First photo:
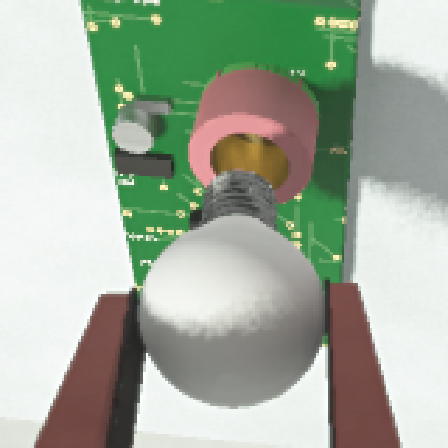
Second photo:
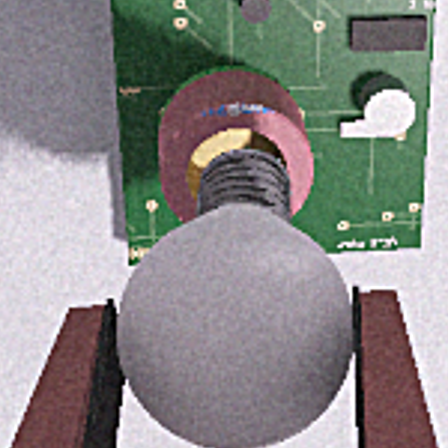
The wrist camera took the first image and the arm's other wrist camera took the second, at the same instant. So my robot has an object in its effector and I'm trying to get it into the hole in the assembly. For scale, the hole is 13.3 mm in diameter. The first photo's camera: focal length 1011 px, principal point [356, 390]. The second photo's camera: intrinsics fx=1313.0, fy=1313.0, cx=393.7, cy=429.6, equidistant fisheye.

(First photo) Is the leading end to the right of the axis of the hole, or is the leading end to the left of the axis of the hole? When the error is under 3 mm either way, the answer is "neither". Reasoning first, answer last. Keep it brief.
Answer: Leading end at [240, 198], hole at [249, 164]
Gap along the axis ≈ 6.0 mm
Pushed straight in, it lands at [245, 172]
Its miss has a component of 2.3 px to the left
Scale that way ≈ 6.15 px/mm
Offset = 2.3 / 6.15 = 0.4 mm
So: neither
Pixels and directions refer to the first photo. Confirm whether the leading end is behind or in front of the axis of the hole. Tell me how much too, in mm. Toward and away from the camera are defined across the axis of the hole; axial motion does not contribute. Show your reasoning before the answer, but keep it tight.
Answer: The first photo: leading end at [240, 198], hole at [249, 164]
The second photo: leading end at [245, 183], hole at [237, 174]
Let g be the gap along the axis, d the offset away from the first photo's camera, and s the offset to the right in the first photo
s ≈ -0.4 mm
In the first photo it looks 5.6 mm out along the axis: 0.7 g + 0.71 d = 5.6
In the second photo it looks 1.3 mm out along the axis: 0.47 g - 0.85 d - 0.25 s = 1.3
Solving: g = 6.0 mm, d = 1.9 mm
So: behind, 1.9 mm
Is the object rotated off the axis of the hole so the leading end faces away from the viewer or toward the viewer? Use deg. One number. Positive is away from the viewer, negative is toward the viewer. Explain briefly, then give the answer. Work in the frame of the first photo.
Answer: Leading end at [240, 198]
30 mm back along its center line: [233, 327]
If it were straight, that would be at [209, 346]
The difference has a component of 20.5 px toward the viewer
At about 4.08 px/mm, that's 20.5 / 4.08 = 5.0 mm
Its back end leans asin(5.0 / 30) = 10° that way, so its leading end points away from the viewer
So: 10
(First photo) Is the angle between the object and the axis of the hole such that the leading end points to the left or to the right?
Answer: left
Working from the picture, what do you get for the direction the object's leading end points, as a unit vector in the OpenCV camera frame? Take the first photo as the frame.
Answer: [-0.04, -0.74, 0.67]
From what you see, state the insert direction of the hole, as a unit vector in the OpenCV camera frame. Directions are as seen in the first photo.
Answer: [0.08, -0.82, 0.56]
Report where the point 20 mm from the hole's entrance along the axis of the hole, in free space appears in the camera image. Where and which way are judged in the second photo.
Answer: [248, 253]
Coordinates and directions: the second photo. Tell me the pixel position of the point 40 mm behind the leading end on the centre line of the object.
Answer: [230, 414]
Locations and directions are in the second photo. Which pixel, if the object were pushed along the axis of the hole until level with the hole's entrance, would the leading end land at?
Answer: [242, 162]
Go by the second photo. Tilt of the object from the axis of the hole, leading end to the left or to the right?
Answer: right
